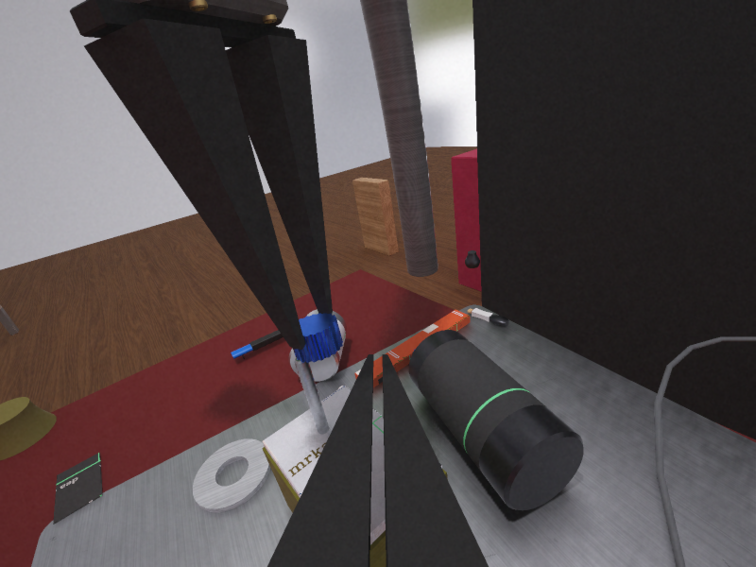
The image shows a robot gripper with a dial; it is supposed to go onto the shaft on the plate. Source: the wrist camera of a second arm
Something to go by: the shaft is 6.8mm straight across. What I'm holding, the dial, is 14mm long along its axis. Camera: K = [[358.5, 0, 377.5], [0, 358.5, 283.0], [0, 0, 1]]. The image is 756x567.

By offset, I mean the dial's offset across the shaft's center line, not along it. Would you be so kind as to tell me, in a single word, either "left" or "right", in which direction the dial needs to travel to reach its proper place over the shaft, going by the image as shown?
left

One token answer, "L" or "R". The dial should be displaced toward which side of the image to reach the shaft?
L

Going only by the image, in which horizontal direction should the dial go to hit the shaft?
Leftward

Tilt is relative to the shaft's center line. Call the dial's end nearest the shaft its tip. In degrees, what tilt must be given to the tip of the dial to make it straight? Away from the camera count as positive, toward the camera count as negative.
+7°
